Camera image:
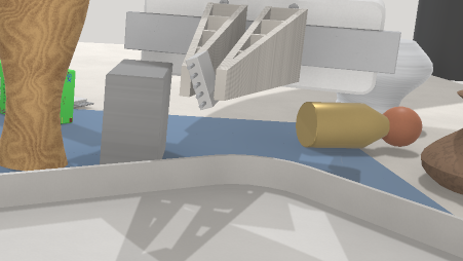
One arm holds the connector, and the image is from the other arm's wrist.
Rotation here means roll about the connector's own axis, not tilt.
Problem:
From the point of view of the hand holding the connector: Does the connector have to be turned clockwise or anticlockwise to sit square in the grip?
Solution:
anticlockwise
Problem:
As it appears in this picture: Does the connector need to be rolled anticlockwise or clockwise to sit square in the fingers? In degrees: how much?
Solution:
clockwise, 22.0 degrees
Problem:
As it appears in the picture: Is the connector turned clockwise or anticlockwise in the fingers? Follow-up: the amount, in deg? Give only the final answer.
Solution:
anticlockwise, 22.0 degrees
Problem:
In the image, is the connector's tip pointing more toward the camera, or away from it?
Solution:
toward
